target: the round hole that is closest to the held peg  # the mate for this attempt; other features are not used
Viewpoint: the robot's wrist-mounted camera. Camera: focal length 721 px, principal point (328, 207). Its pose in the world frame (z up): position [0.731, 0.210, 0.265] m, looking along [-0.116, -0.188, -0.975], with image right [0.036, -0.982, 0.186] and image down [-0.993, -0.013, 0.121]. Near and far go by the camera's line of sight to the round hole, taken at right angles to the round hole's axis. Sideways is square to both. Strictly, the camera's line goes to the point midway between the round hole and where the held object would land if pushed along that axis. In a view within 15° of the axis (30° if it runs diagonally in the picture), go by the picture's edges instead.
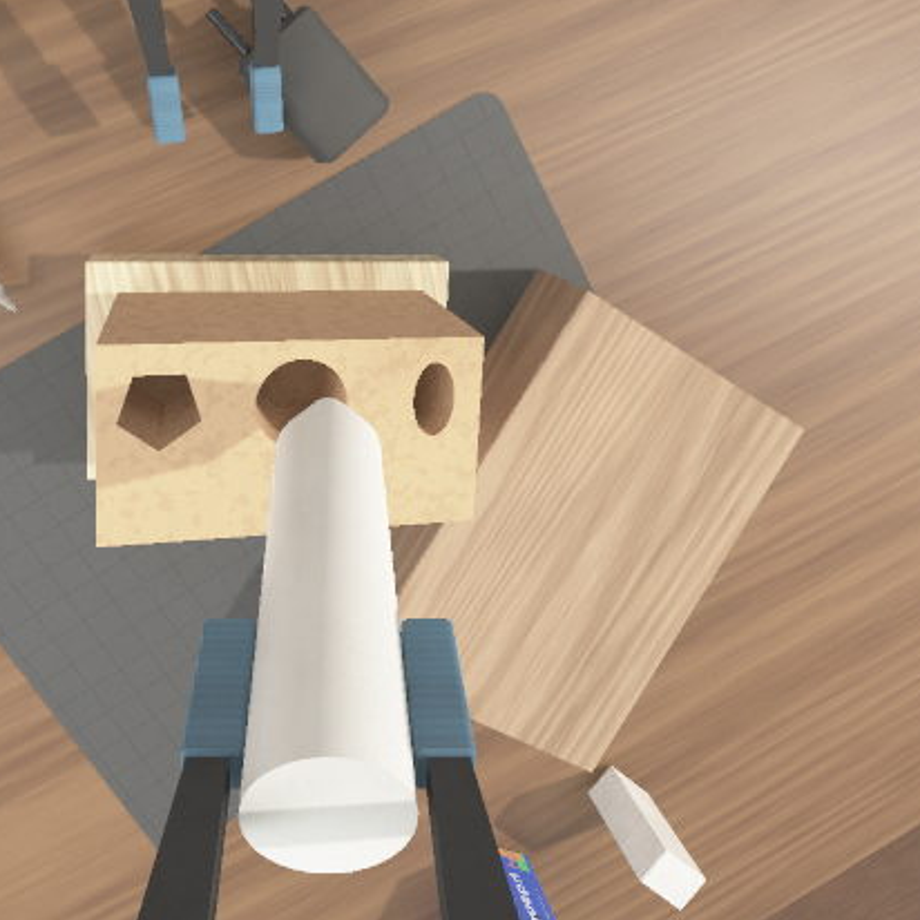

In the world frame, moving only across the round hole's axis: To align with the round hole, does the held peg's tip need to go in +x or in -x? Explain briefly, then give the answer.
Move right ≈ -5.6 mm, along [0.40, -0.91, 0.00]
Move away from the camera ≈ -0.5 mm, along [-0.91, -0.40, 0.00]
x: -5.6 × 0.4 + -0.5 × -0.91 = -1.8 mm
So: -x
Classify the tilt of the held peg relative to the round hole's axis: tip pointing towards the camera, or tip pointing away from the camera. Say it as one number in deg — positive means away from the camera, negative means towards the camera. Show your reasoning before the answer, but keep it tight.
Tip at (328, 413)
50 mm back along its center line: (328, 566)
If it were straight, that would be at (375, 514)
The difference has a component of 32.9 px away from the camera
At about 4.55 px/mm, that's 32.9 / 4.55 = 7.2 mm
Its back end leans asin(7.2 / 50) = 8° that way, so its tip points towards the camera
So: -8
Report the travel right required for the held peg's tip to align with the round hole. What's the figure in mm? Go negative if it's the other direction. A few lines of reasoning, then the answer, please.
Tip at (328, 413), round hole at (301, 404)
Gap along the axis ≈ 11.0 mm
Pushed straight in, it lands at (320, 397)
Its miss has a component of 20.3 px right
Scale that way ≈ 3.61 px/mm
Offset = 20.3 / 3.61 = 5.6 mm
So: -5.6
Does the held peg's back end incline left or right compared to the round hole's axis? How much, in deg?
left, 15 degrees
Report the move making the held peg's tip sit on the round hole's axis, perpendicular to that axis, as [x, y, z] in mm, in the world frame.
[-1.8, 5.4, 0.0]
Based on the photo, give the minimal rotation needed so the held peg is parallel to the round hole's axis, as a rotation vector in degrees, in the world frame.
[10, 14, 0]
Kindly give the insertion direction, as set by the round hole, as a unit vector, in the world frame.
[0.00, 0.00, -1.00]
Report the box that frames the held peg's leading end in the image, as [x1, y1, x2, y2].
[310, 397, 346, 428]
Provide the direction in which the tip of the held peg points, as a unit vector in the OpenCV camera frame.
[0.00, -0.35, 0.94]
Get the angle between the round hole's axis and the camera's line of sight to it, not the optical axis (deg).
24 degrees
